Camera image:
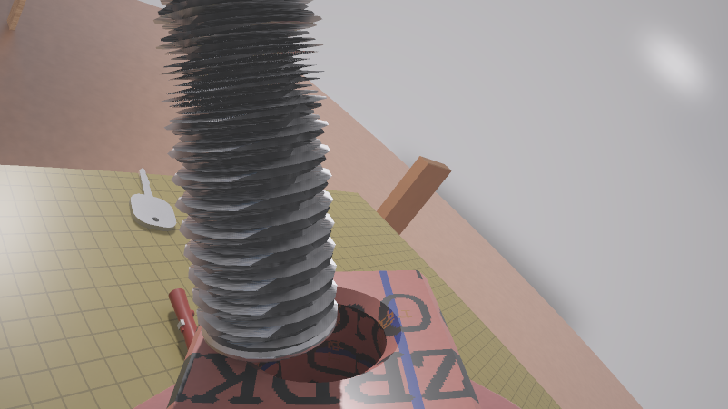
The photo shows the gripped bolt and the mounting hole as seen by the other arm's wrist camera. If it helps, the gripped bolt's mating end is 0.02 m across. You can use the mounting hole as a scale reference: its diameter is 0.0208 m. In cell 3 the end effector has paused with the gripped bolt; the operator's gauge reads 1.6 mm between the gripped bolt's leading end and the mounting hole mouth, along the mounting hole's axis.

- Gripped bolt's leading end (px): [269, 324]
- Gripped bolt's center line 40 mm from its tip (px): [238, 26]

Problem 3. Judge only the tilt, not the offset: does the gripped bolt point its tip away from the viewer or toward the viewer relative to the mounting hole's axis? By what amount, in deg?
Toward, 2°

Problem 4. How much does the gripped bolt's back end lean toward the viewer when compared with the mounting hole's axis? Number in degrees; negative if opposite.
-2
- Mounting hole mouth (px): [316, 327]
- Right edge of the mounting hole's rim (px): [386, 322]

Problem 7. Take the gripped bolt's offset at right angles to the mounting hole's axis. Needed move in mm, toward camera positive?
-1.0 mm

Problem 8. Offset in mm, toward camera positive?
1.0 mm

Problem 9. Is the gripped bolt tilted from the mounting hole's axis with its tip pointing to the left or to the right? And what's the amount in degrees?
Right, 3°
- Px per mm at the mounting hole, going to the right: 6.9

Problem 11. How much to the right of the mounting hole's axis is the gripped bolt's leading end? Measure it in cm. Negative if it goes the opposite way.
-0.67
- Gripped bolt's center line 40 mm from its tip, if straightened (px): [252, 24]
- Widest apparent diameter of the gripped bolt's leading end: 127 px
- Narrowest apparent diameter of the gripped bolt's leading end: 67 px
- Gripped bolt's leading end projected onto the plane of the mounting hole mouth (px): [270, 333]
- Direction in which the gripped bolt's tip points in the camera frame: [0.06, 0.93, 0.37]
